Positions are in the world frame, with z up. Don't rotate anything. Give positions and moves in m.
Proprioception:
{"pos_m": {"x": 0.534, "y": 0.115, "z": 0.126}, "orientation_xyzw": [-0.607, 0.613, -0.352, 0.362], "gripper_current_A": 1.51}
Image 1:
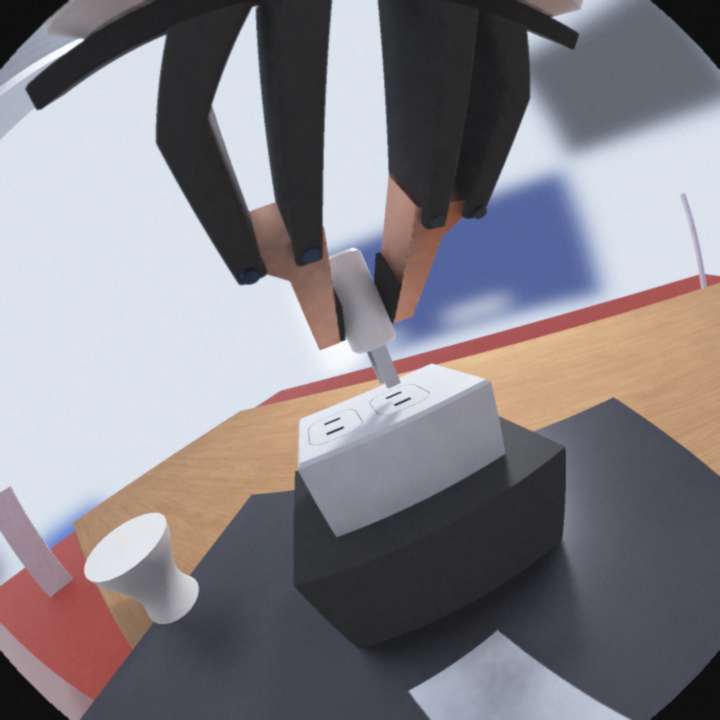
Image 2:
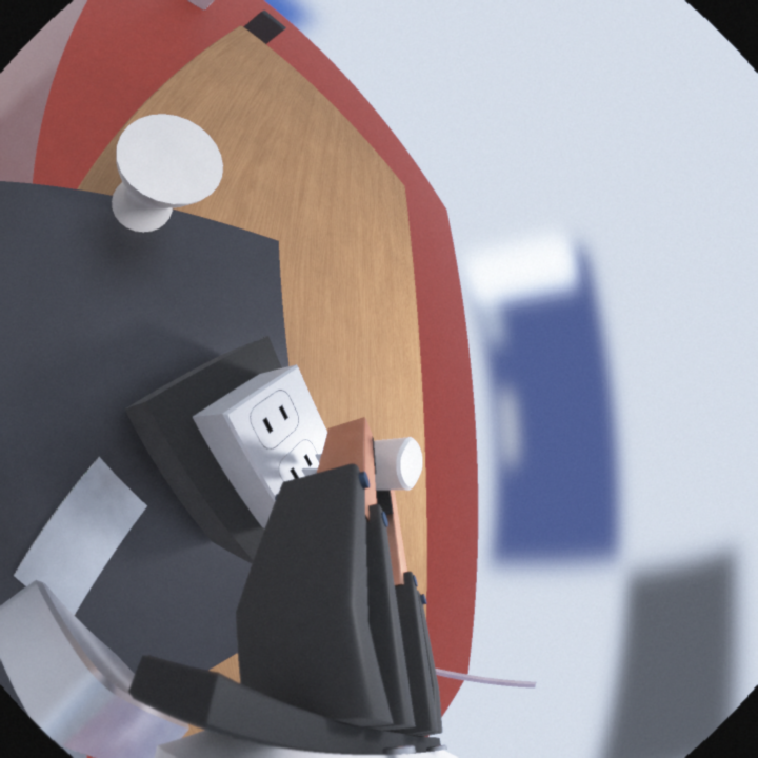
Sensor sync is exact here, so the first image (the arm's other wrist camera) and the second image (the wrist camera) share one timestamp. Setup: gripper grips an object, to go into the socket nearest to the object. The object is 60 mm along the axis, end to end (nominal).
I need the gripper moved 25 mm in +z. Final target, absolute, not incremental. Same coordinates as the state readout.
{"x": 0.534, "y": 0.115, "z": 0.151}
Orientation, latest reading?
[-0.607, 0.613, -0.352, 0.362]
